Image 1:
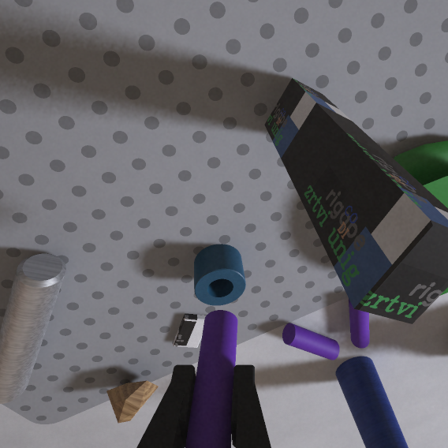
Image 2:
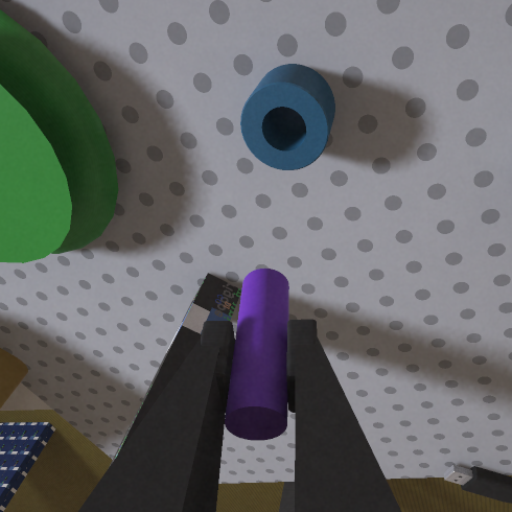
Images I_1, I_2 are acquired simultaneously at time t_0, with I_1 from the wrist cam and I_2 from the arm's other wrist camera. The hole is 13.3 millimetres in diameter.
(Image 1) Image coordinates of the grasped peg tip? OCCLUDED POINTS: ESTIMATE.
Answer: (221, 321)

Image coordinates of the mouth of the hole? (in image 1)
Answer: (220, 288)

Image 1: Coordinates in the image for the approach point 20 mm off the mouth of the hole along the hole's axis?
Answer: (223, 324)

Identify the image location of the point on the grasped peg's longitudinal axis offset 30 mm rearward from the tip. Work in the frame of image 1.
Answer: (211, 414)

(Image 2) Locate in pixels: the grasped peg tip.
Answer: (265, 286)

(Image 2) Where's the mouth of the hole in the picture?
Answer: (284, 129)

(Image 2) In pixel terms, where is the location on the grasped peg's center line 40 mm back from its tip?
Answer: (256, 418)

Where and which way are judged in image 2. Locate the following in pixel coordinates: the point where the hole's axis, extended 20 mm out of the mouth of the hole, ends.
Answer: (269, 160)

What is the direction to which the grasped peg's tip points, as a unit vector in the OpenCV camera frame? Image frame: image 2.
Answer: [0.00, -0.66, 0.76]

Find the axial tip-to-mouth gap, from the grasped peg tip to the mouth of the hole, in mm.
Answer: 38.2 mm

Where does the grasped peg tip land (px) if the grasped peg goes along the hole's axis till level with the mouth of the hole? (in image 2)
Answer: (291, 210)

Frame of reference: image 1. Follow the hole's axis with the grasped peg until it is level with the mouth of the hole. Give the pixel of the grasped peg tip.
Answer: (214, 248)

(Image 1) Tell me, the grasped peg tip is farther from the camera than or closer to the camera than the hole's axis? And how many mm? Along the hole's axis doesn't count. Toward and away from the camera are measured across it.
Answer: Closer, 27.6 mm

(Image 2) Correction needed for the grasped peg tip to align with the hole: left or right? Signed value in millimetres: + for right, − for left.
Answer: -11.1

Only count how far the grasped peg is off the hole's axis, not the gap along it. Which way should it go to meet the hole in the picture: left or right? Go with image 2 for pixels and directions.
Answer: Left

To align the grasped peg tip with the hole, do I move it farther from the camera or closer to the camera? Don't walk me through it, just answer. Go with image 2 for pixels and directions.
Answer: Closer

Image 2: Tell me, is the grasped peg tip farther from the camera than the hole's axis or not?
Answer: Yes
